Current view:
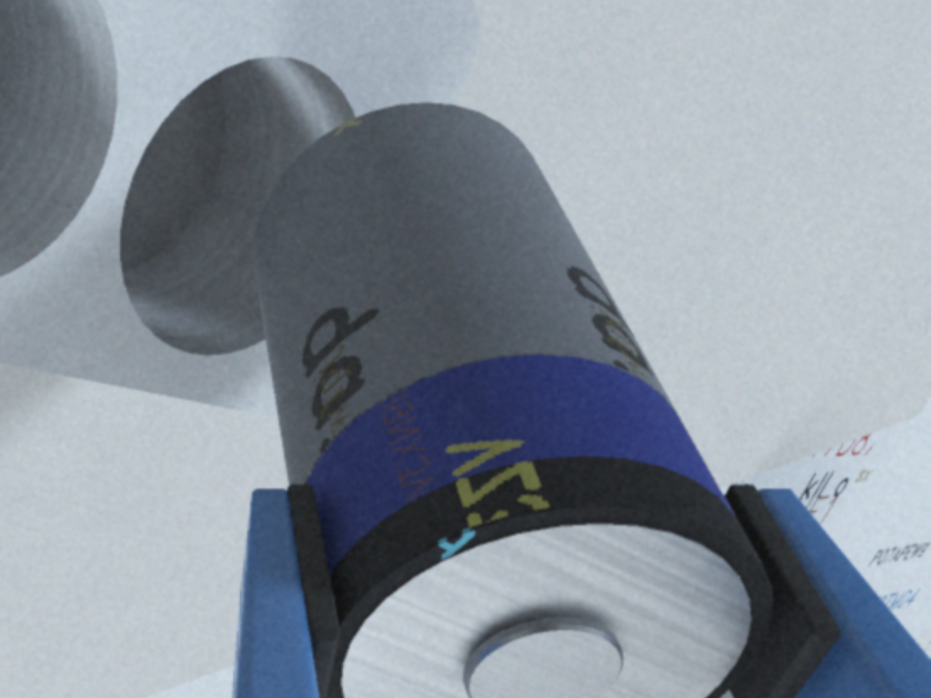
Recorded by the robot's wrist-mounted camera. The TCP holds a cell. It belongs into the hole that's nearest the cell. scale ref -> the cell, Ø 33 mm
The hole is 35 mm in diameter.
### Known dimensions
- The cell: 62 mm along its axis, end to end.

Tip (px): x=397, y=241
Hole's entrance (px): x=247, y=216
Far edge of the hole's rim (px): x=339, y=259
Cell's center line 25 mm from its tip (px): x=442, y=374
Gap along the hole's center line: 12 mm
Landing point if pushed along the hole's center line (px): x=328, y=209

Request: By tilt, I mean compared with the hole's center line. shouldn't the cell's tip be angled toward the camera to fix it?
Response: yes

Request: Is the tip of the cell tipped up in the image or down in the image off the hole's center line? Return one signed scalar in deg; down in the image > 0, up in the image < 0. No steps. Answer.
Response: -23

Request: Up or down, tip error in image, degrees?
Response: Up 23°

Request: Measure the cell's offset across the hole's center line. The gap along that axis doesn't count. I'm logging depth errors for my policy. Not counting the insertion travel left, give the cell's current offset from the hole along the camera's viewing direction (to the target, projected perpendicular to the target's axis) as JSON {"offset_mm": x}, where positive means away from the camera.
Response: {"offset_mm": 11}

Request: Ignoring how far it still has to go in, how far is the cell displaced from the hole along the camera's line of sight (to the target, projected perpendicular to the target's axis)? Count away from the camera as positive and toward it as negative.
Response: +11 mm
